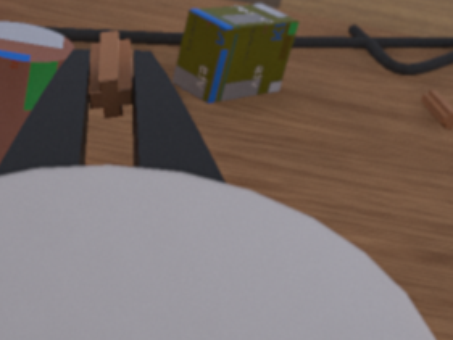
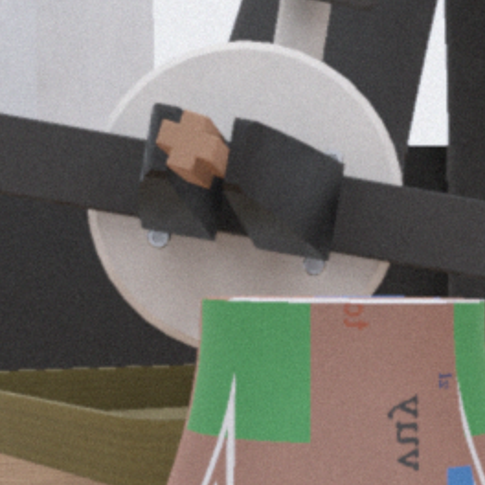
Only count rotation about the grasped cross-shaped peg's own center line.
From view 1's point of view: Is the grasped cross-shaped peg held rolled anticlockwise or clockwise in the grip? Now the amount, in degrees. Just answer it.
9 degrees anticlockwise
